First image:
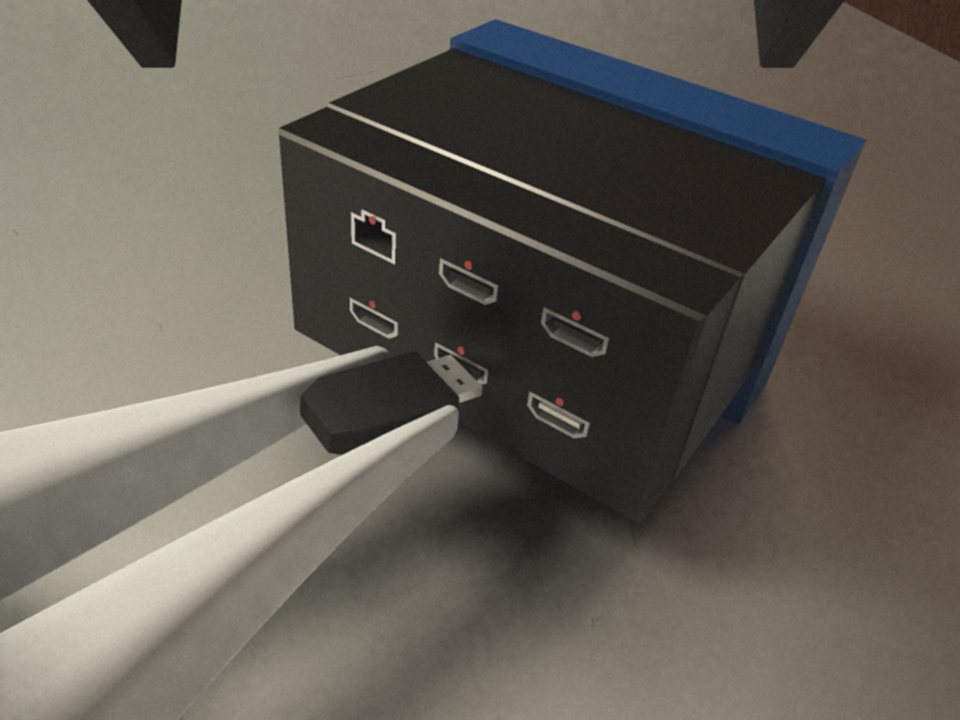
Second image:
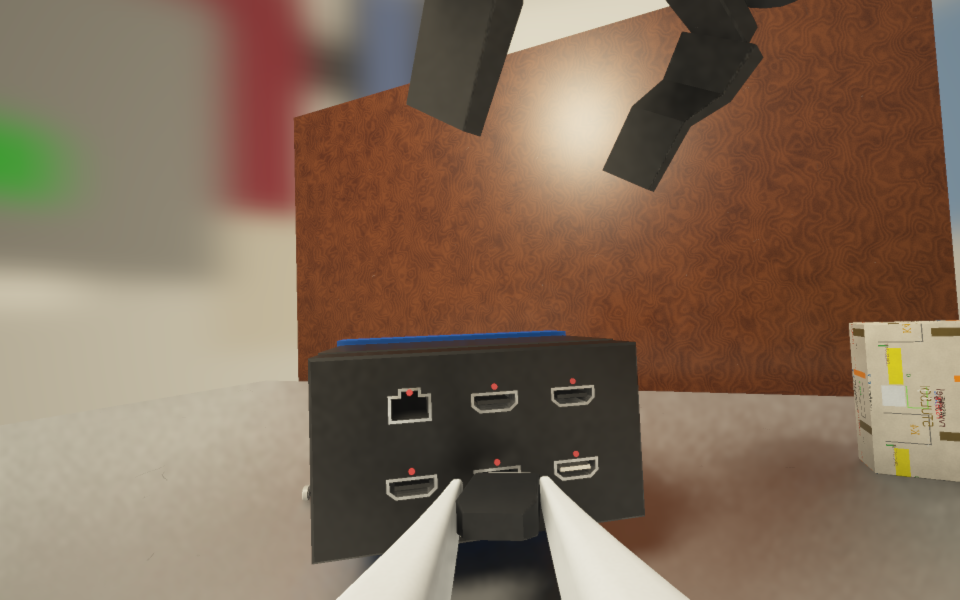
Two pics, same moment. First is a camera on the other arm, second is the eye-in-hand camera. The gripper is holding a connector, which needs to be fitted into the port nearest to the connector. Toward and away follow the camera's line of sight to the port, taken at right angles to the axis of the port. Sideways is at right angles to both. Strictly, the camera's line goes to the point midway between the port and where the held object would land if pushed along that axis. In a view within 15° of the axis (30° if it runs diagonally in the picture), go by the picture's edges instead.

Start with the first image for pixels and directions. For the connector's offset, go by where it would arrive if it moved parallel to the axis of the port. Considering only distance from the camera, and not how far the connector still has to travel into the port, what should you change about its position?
Move it farther from the camera

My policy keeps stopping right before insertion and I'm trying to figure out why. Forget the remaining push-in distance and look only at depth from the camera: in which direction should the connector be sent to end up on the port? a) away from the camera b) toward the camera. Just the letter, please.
a

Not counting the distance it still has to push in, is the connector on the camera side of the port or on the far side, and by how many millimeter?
On the camera side, 2.0 mm.

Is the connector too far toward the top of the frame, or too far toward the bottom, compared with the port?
Too far toward the bottom

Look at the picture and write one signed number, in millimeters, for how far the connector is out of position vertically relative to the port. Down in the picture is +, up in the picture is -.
+3.0 mm

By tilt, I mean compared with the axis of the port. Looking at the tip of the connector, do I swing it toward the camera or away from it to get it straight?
Away

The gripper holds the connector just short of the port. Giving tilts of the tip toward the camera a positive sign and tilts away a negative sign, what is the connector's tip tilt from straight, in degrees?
+5.1°

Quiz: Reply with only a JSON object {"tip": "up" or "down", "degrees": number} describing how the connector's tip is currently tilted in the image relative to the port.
{"tip": "down", "degrees": 20.4}

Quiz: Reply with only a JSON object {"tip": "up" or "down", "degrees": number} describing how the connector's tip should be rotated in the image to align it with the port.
{"tip": "up", "degrees": 20.4}

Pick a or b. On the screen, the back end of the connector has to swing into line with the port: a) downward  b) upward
a
